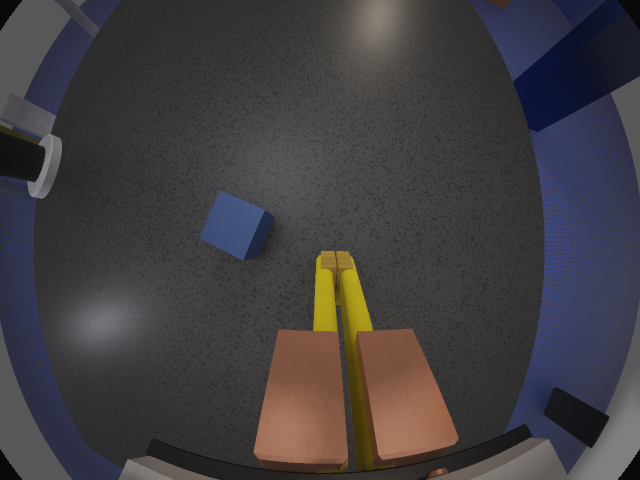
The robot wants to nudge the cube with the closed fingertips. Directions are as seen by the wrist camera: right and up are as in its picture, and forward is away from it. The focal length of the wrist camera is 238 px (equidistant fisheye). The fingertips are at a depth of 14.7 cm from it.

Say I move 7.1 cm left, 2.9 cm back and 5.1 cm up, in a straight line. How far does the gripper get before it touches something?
About 4.2 cm
